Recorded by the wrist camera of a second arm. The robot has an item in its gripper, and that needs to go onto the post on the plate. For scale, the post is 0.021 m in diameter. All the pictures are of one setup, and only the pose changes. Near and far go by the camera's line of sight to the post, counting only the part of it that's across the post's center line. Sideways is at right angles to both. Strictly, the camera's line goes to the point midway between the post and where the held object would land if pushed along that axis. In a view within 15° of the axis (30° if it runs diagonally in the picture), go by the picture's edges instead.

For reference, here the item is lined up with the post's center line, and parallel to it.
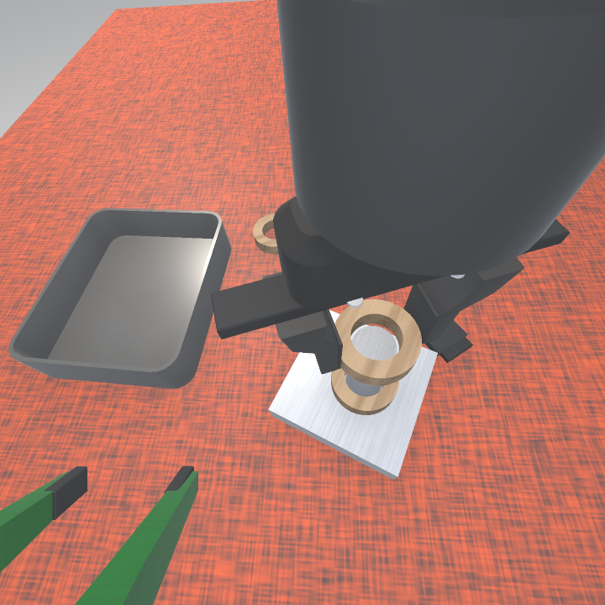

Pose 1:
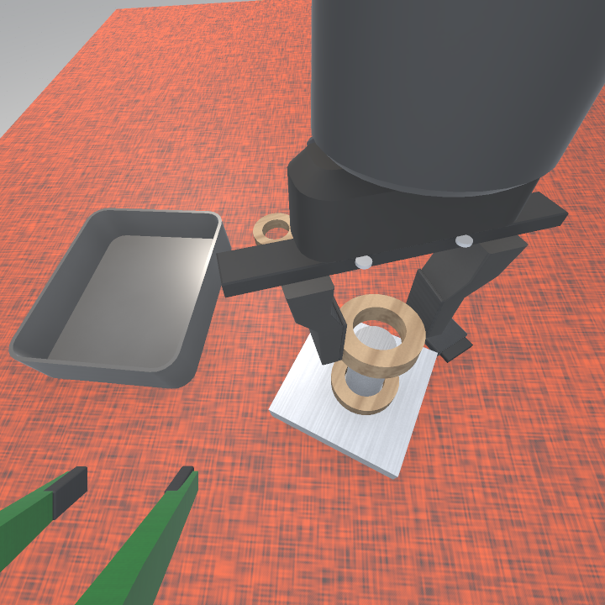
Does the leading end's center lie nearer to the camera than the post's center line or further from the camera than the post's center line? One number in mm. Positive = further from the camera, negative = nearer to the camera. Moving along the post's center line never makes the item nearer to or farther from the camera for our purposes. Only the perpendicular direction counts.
0.1

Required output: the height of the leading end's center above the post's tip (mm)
5.6

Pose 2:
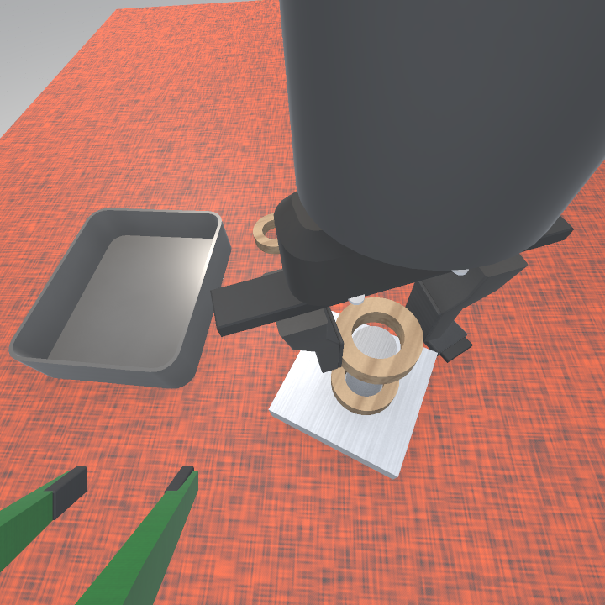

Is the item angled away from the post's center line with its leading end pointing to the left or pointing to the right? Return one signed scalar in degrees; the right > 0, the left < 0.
0

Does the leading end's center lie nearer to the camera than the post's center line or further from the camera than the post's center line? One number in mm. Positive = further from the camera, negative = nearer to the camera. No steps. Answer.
0.2

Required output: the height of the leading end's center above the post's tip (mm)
1.7
